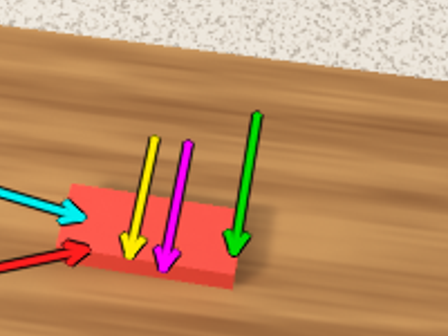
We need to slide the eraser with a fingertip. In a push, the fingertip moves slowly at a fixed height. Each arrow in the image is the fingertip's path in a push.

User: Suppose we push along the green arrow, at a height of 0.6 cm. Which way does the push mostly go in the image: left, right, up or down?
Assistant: down

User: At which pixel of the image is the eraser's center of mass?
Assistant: [151, 236]

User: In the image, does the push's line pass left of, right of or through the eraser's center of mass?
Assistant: Right of it

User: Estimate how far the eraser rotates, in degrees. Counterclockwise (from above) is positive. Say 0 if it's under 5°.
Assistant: -31
